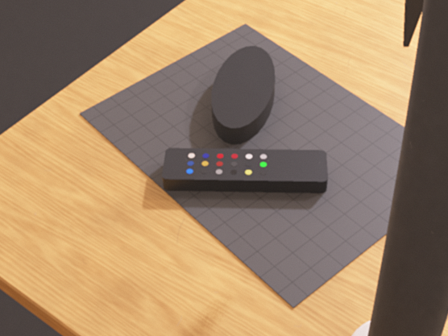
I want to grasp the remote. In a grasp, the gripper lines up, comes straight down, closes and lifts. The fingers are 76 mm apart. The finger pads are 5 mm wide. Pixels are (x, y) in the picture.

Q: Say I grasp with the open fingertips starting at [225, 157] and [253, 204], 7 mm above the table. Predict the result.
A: A finger hits the remote on the way in.
